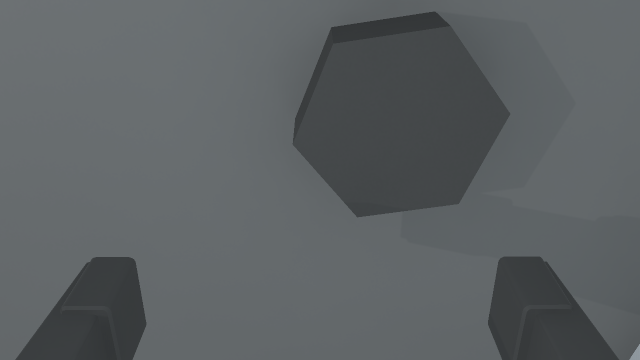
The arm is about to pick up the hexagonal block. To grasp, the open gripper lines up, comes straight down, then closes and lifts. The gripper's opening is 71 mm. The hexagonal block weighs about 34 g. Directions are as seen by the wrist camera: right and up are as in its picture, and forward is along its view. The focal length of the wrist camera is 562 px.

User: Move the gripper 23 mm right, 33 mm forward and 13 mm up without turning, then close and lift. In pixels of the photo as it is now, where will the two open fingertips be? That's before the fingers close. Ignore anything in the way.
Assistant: (268, 216) and (539, 216)

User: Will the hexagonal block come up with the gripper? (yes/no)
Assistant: no
